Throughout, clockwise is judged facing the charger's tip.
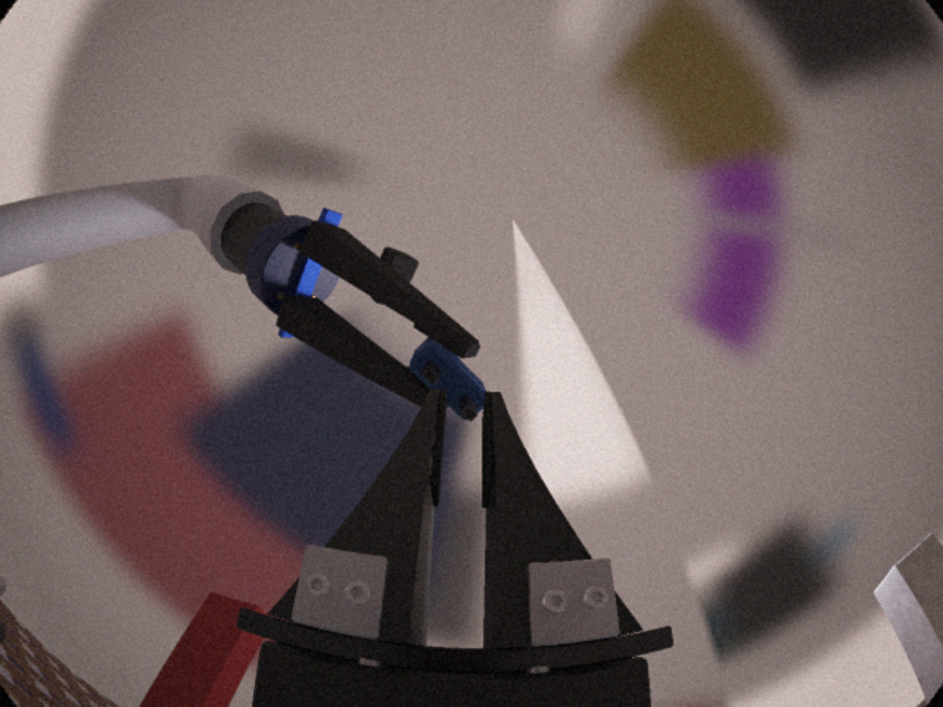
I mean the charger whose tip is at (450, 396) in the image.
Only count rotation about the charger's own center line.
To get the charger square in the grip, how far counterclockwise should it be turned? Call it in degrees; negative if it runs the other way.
+21
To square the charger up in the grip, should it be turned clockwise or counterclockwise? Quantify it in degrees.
Counterclockwise, 21°
